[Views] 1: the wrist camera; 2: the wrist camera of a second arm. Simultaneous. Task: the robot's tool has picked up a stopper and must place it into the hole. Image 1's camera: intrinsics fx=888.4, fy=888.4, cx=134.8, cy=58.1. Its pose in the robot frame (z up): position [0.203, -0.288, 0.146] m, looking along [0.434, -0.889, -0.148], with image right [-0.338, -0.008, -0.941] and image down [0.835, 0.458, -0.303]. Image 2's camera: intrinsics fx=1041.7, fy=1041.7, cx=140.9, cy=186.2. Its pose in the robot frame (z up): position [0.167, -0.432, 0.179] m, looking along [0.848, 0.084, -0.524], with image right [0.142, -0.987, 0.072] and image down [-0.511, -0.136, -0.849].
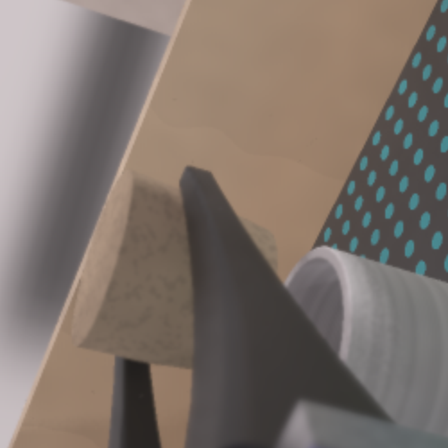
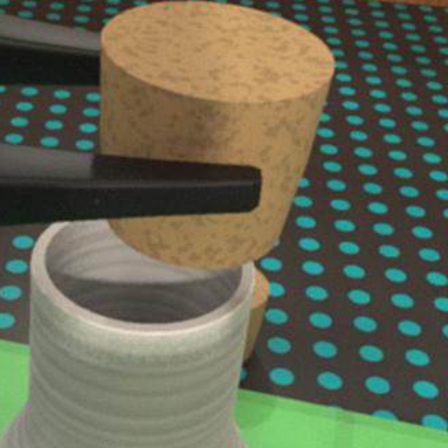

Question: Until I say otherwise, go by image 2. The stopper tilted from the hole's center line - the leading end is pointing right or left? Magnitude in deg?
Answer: left, 1.5 degrees

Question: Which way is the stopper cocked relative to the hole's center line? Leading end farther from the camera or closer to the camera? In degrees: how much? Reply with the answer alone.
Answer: farther, 0.5 degrees

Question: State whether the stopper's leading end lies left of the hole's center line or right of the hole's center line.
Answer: right

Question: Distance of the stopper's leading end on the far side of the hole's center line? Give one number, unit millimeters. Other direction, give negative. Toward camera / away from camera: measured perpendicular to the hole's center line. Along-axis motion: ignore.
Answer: -1

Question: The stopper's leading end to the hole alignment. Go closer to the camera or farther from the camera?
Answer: farther
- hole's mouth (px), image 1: (301,344)
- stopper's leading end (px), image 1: (246,300)
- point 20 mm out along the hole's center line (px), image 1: (207,317)
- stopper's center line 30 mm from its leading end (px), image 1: (107,257)
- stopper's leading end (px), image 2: (192,215)
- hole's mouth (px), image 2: (143,261)
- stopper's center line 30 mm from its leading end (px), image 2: (216,54)
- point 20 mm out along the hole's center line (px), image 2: (152,163)
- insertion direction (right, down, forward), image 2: [-0.07, 0.85, 0.52]
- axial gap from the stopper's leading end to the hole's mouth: 11 mm
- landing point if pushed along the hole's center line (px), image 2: (186,268)
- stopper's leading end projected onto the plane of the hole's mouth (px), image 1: (296,314)

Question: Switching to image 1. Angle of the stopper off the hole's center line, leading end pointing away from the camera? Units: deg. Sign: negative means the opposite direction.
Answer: -0.9
